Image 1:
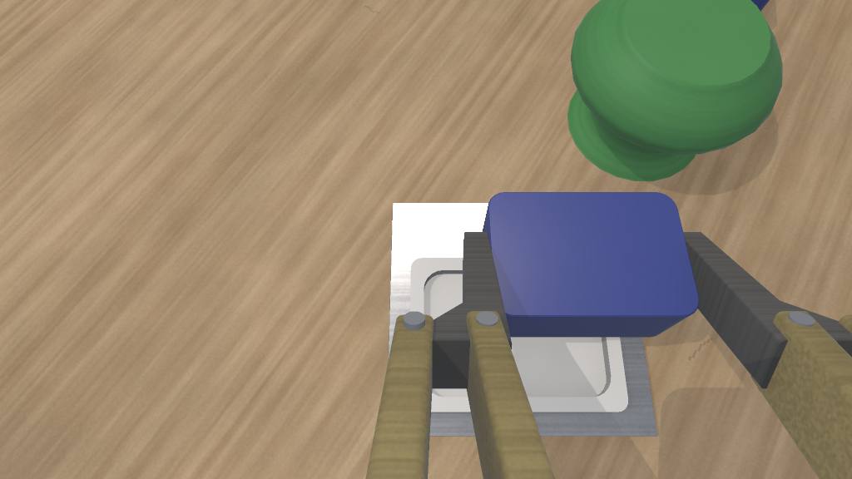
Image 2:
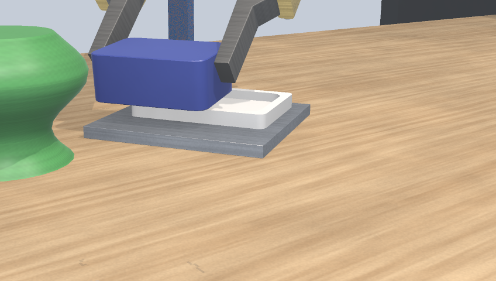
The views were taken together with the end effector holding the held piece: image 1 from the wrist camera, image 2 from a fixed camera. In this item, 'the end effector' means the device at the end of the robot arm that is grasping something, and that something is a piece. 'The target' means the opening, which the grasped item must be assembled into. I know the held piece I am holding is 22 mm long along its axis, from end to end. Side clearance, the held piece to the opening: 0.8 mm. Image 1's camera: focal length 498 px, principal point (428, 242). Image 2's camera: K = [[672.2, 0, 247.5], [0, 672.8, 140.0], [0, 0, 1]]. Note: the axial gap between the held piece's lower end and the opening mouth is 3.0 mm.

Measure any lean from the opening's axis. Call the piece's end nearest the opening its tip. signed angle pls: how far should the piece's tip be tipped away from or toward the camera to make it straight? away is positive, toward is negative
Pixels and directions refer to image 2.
-4°

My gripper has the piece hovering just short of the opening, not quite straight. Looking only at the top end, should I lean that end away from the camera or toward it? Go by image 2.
Away from the camera.

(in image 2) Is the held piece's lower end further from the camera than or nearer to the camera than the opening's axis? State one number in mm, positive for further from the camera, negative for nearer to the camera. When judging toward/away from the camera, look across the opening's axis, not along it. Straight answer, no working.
-7.4

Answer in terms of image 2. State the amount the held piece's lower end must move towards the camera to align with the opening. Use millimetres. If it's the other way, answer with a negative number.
-7.4

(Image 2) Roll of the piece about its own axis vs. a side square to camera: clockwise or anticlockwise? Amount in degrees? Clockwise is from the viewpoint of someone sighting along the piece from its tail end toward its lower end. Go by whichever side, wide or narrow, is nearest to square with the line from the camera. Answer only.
Clockwise, 26 degrees

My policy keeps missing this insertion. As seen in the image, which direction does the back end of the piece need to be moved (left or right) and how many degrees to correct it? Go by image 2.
Right, 2 degrees

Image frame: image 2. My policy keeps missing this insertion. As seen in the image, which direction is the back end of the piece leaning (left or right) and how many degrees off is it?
Left, 2 degrees
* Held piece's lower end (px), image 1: (569, 278)
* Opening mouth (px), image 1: (514, 330)
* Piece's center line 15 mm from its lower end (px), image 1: (582, 259)
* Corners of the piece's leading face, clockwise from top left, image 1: (479, 225), (644, 225), (668, 337), (485, 337)
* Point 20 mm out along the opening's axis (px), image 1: (526, 316)
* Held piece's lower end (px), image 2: (165, 95)
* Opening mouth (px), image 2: (214, 97)
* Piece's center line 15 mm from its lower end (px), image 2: (163, 63)
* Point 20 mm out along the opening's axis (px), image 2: (214, 55)
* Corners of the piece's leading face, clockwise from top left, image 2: (90, 101), (131, 80), (235, 88), (204, 112)
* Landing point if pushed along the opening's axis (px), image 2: (165, 101)
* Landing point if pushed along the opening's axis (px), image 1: (566, 281)

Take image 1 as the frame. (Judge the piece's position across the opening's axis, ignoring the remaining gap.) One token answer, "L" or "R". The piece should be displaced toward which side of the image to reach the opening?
L
